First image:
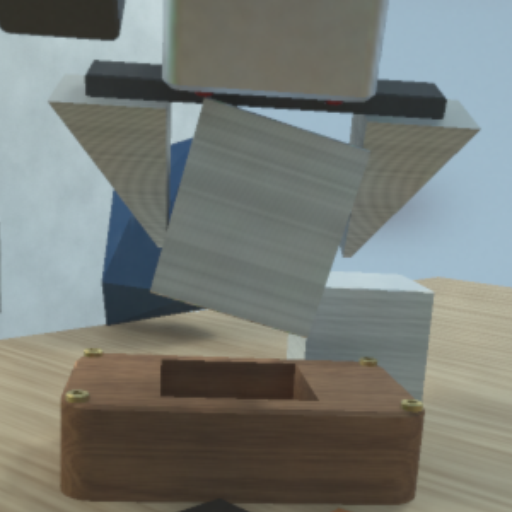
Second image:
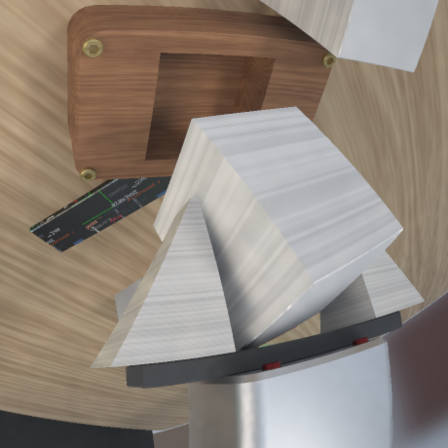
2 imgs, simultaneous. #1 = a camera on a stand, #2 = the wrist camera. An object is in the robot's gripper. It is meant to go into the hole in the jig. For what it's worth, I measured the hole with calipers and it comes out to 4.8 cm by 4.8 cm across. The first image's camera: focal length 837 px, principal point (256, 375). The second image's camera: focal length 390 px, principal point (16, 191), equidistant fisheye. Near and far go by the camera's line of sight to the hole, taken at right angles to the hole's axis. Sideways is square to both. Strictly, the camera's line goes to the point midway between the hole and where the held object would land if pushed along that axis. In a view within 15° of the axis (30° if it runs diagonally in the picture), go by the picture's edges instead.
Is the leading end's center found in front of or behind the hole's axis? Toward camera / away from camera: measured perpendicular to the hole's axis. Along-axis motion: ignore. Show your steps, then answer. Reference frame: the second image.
The second image: leading end at (225, 166), hole at (210, 110)
The first image: leading end at (229, 298), hole at (234, 378)
Let g be the gap along the axis, d the offset away from the second image's camera, and s the offset to the right in the second image
s ≈ -5.8 mm
In the second image it looks 18.8 mm out along the axis: 0.66 g + 0.75 d + 0.02 s = 18.8
In the first image it looks 24.9 mm out along the axis: 0.97 g - 0.18 d + 0.18 s = 24.9
Solving: g = 27.0 mm, d = 1.4 mm
Final answer: behind
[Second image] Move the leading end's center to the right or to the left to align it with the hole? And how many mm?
5.8 mm right
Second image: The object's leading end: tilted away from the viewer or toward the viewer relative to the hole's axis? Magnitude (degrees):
12° toward
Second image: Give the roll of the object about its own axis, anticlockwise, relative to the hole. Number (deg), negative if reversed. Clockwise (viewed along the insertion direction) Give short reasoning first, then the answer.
Across its leading end, its midline runs from (204, 211) to (249, 110)
Matched to the hole, that would run from (207, 210) to (246, 111)
So it's rolled about 4° clockwise
Final answer: -4
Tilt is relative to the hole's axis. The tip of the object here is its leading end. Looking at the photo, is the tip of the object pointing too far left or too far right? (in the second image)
It's pointing too far left.
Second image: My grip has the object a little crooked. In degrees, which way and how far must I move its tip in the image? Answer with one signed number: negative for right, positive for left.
-8°
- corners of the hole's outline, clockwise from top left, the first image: (160, 359), (295, 363), (319, 401), (160, 396)
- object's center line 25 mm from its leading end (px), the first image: (252, 221)
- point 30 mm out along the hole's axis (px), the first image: (239, 287)
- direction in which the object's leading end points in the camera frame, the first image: [-0.30, 0.91, 0.27]
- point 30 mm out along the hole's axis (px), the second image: (241, 160)
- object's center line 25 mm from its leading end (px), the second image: (266, 221)
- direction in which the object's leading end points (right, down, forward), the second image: [-0.23, -0.71, 0.66]
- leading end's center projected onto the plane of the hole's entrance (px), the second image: (199, 121)
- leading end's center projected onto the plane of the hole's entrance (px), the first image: (224, 382)
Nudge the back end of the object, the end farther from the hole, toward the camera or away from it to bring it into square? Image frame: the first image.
Away from it
